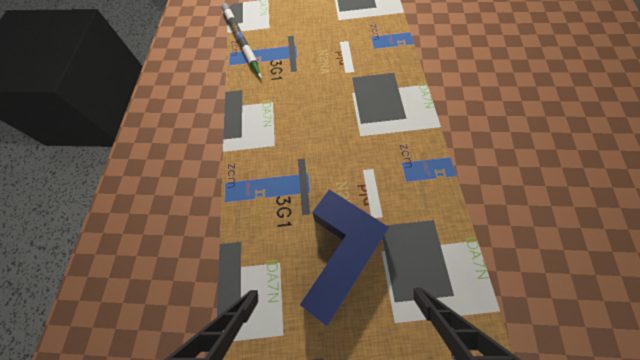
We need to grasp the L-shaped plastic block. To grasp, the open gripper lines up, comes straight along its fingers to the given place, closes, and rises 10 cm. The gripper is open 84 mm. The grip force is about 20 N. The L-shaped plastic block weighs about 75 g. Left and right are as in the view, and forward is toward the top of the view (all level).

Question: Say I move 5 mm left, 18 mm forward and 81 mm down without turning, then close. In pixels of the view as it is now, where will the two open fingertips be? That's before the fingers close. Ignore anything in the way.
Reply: (277, 277) and (380, 275)

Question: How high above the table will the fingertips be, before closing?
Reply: 9 mm

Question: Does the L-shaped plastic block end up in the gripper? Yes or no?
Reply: Yes
